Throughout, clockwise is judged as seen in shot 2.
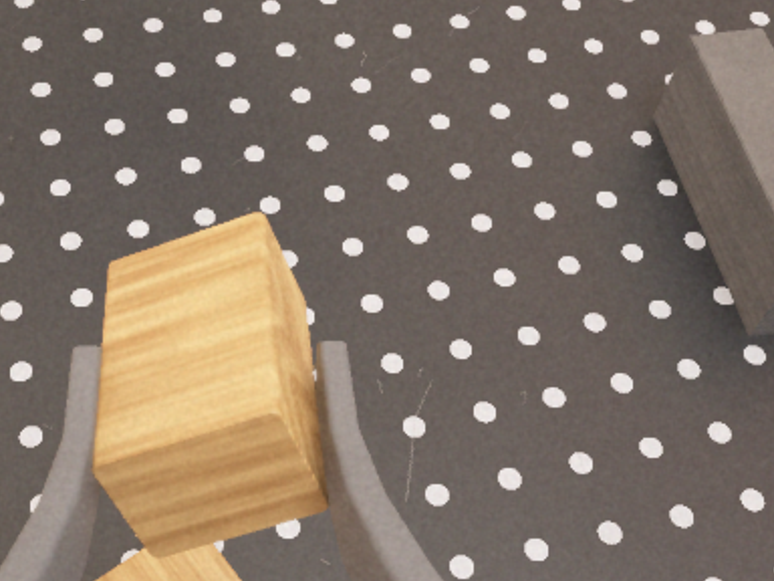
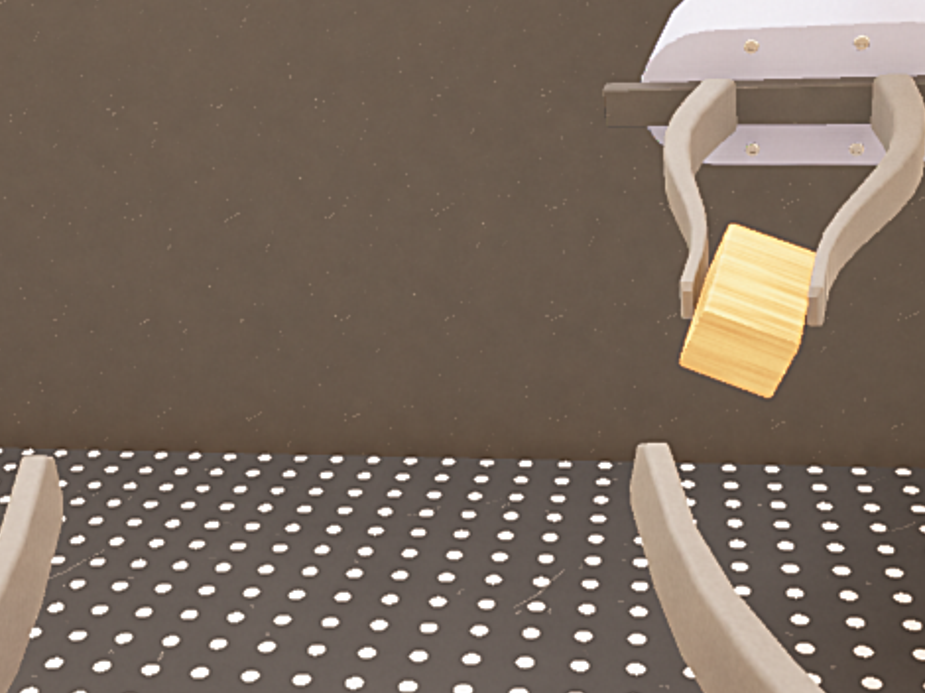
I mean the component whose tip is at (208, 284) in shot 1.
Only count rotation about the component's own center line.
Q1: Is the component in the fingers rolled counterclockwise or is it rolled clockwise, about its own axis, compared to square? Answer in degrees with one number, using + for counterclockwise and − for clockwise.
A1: -22
